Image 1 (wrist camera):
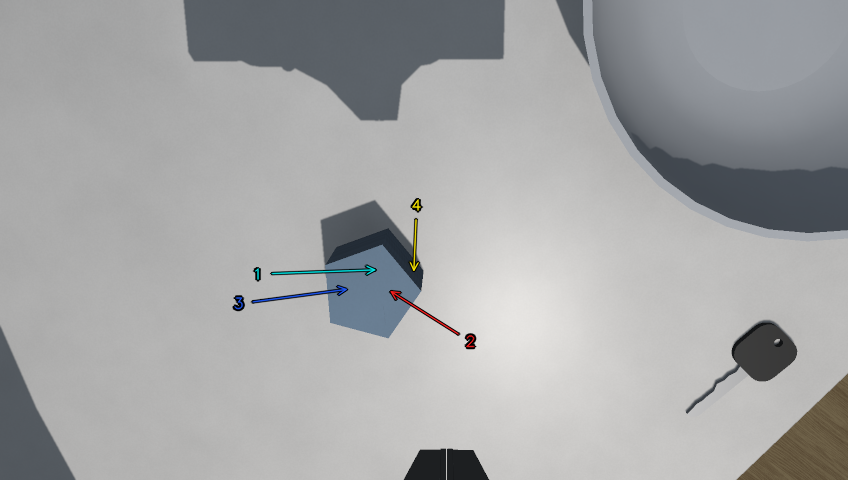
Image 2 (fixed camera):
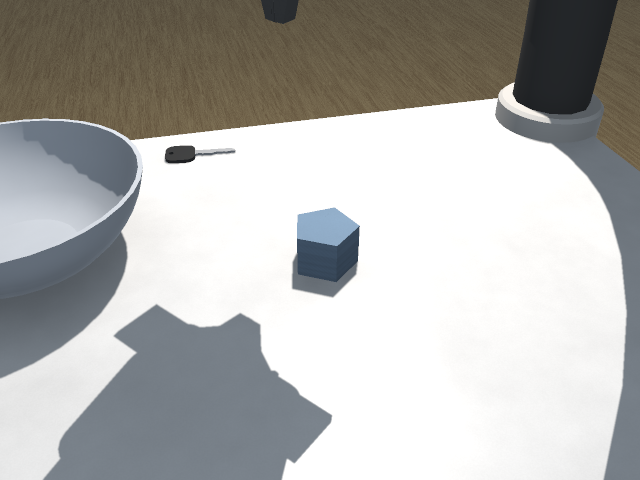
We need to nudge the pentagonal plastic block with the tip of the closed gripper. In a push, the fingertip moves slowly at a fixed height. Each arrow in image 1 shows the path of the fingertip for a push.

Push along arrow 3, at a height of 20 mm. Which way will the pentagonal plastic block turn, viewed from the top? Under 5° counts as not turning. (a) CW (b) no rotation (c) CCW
b
